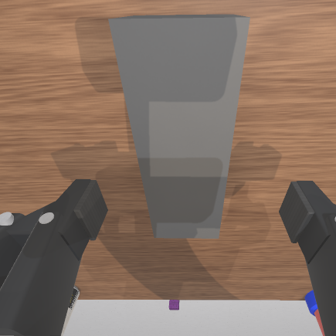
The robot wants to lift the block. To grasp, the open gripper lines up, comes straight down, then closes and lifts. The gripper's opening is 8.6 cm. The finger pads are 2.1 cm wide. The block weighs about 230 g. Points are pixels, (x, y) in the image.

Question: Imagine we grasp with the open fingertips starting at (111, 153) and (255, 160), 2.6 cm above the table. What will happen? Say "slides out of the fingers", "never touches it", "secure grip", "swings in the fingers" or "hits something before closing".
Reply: secure grip
